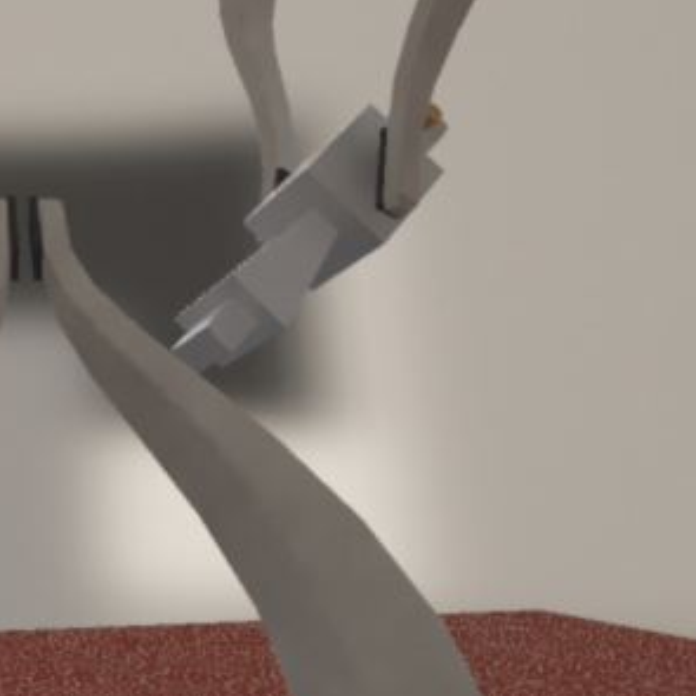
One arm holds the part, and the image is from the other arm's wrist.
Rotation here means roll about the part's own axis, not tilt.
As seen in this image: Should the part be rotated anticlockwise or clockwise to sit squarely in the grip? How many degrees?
clockwise, 17 degrees
